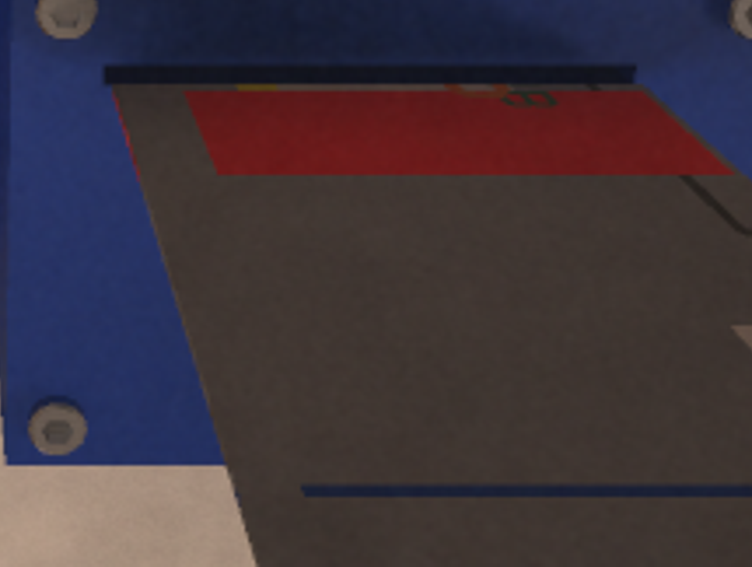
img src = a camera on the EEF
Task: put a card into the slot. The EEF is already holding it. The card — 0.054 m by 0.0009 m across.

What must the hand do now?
It's lined up and straight, so push it straight in.

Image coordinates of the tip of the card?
(376, 87)

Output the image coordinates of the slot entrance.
(368, 74)

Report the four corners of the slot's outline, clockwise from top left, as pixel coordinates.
(103, 64), (635, 64), (633, 85), (103, 85)

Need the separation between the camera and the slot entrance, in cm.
16.7 cm

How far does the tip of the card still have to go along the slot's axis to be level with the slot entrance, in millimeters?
3.3 mm

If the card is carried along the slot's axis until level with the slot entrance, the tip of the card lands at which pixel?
(367, 73)

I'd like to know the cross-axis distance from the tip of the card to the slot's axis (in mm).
0.2 mm
